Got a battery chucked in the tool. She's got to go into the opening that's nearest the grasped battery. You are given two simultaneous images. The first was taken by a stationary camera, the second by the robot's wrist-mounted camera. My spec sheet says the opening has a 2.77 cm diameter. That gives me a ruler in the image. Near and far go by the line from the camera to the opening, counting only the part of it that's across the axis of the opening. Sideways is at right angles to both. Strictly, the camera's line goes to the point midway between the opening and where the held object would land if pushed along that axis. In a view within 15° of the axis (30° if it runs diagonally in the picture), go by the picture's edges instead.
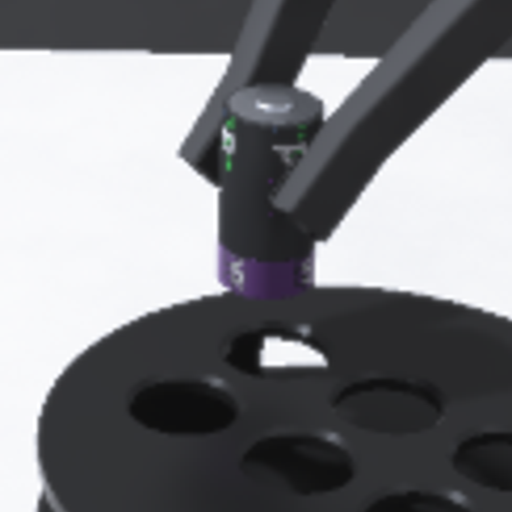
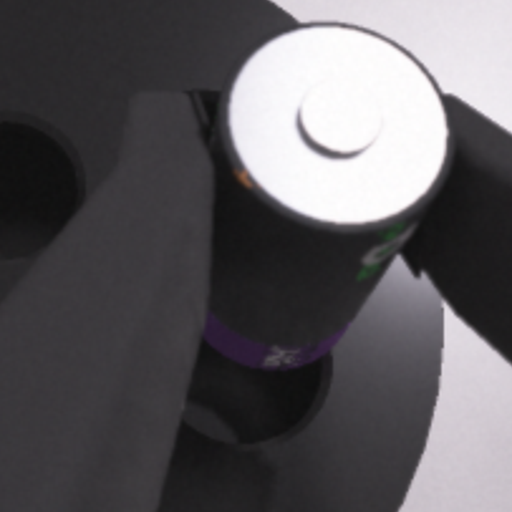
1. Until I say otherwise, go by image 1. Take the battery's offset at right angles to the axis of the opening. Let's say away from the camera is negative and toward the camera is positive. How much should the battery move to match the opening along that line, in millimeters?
-2.3 mm

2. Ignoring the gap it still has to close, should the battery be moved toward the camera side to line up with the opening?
No

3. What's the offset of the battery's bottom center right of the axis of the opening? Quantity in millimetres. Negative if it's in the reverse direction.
-4.2

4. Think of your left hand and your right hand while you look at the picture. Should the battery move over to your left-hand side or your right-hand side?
It should move over to the right-hand side.

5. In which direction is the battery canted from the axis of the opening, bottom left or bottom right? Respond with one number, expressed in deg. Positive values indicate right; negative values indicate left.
0.0
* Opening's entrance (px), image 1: (276, 349)
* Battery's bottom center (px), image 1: (264, 276)
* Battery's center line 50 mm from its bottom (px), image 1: (274, 104)
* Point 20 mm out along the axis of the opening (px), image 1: (280, 284)
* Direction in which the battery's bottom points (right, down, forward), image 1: [-0.04, 0.92, 0.39]
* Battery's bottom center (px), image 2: (270, 286)
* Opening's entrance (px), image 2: (242, 361)
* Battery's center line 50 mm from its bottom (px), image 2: (339, 120)
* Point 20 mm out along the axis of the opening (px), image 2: (259, 323)
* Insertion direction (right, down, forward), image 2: [0.00, 0.49, 0.87]
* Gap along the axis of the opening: 23.4 mm
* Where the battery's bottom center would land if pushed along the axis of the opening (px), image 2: (249, 334)
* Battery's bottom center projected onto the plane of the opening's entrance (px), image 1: (260, 353)
